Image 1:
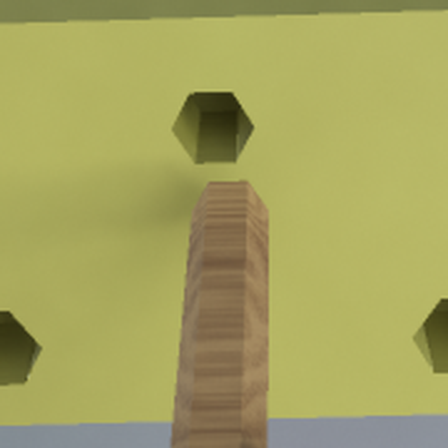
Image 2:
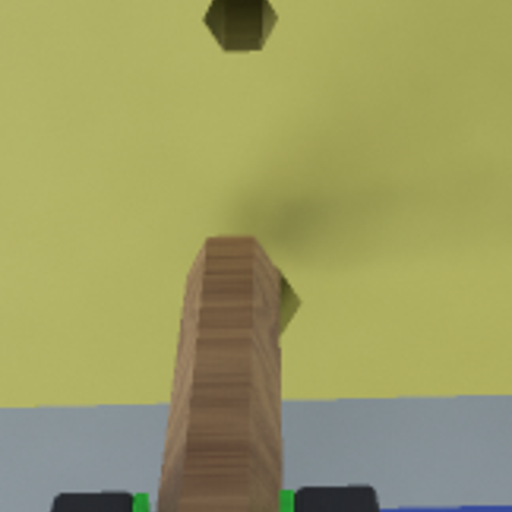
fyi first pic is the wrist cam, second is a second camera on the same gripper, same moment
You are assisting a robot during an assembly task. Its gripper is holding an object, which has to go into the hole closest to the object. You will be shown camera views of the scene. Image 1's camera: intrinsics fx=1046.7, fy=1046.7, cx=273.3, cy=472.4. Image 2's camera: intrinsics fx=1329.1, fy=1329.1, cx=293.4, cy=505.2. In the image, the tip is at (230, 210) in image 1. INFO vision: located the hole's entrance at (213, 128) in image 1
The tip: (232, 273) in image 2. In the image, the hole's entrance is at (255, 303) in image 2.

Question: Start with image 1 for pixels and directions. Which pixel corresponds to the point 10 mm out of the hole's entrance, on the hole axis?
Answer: (211, 150)
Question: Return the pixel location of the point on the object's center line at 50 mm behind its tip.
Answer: (221, 390)
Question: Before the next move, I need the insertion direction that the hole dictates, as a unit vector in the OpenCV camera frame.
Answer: [-0.01, -0.64, 0.77]
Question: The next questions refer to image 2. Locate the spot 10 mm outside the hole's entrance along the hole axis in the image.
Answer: (254, 336)
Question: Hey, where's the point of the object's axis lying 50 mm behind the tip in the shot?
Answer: (223, 431)
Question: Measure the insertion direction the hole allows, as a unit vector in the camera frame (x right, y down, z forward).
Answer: [-0.01, -0.64, 0.77]
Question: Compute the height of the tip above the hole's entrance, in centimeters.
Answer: 1.04 cm
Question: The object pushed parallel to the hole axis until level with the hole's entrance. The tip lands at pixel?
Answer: (234, 241)
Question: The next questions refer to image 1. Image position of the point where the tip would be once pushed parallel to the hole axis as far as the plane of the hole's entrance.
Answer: (231, 187)
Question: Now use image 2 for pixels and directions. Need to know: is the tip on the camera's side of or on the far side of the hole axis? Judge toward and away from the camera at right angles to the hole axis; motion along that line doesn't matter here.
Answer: camera's side
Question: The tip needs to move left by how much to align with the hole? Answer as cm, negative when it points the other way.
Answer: -0.38
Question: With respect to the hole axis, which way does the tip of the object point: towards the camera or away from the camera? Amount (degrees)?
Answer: away, 7°
